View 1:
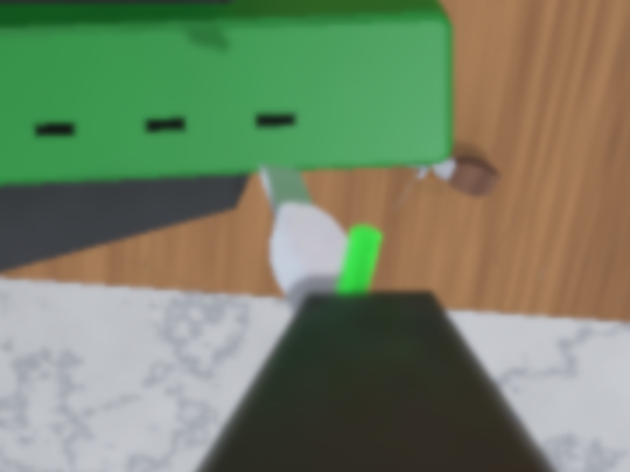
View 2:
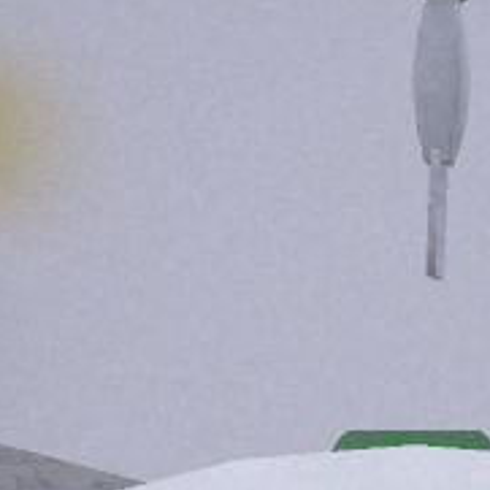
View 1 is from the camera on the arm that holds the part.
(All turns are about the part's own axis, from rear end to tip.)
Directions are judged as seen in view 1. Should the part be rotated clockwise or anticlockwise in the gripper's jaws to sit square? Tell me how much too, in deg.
14.0 degrees anticlockwise
